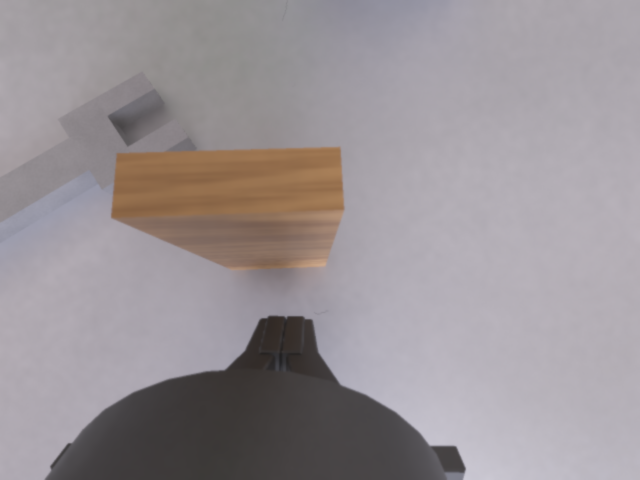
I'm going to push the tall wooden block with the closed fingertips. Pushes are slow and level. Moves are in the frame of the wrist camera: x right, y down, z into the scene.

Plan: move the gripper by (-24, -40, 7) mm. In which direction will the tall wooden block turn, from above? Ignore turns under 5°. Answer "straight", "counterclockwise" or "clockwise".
clockwise
